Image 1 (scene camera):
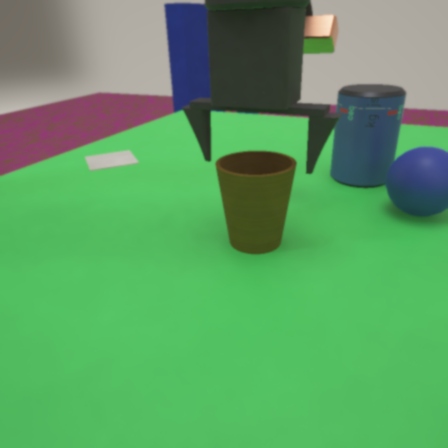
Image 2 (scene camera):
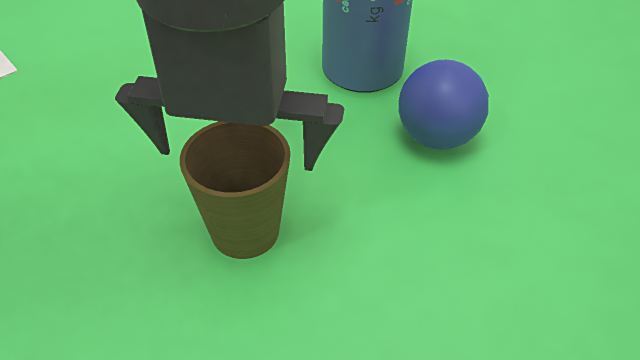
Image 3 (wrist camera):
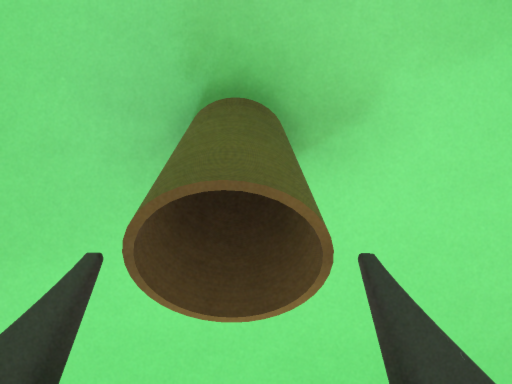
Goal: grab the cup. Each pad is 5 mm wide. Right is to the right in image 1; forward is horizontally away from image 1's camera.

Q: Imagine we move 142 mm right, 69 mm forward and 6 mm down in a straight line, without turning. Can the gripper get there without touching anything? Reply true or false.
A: false
